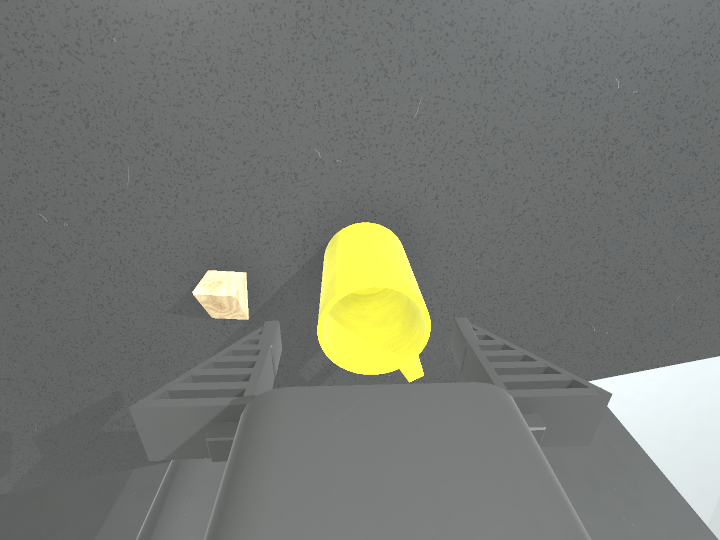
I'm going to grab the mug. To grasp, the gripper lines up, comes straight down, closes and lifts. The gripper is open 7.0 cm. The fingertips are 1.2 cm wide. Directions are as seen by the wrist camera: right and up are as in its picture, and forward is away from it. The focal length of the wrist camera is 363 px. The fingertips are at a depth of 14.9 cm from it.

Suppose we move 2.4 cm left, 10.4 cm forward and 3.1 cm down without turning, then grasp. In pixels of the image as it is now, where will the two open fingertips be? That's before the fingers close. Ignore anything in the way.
[278, 353] and [379, 351]

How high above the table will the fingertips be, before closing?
7.9 cm

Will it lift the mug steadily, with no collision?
No.

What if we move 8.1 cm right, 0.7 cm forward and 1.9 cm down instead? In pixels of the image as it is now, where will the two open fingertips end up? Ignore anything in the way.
[474, 377] and [632, 373]

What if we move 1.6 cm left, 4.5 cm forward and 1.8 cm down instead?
[269, 353] and [400, 350]

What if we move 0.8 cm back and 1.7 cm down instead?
[276, 382] and [456, 377]

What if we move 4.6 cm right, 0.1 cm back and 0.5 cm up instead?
[395, 321] and [563, 319]

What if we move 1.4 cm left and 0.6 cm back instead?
[241, 337] and [419, 334]

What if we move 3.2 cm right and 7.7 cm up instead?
[359, 145] and [528, 146]

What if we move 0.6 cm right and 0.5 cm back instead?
[294, 337] and [470, 334]

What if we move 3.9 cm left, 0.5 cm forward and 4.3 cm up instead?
[190, 229] and [357, 228]
